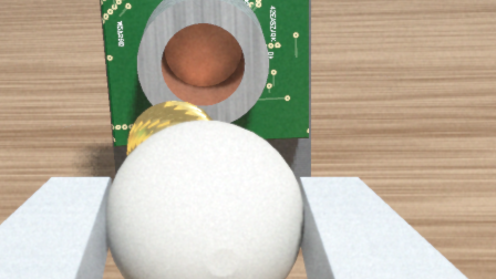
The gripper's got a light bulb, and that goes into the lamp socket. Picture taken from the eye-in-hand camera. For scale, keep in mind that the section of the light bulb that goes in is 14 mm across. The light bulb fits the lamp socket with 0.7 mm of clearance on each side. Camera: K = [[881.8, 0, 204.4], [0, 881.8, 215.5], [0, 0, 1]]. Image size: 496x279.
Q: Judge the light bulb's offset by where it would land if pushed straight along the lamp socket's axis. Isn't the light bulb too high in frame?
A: No
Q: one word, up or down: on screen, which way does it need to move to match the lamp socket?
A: up
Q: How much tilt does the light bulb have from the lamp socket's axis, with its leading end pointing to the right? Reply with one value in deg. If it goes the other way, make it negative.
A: -9
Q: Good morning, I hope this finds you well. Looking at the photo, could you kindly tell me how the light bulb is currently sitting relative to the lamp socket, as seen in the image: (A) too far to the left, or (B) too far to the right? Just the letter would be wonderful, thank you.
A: A
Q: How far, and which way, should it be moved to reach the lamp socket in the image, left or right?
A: 4.4 mm right
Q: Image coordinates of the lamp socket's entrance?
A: (203, 65)
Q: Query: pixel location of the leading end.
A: (172, 144)
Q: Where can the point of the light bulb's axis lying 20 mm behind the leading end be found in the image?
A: (193, 192)
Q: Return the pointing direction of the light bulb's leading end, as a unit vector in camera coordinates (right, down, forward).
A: [-0.16, -0.38, 0.91]
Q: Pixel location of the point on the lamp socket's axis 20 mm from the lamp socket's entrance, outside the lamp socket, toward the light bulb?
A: (202, 94)
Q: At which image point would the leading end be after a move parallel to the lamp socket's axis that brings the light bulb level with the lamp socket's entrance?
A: (179, 82)
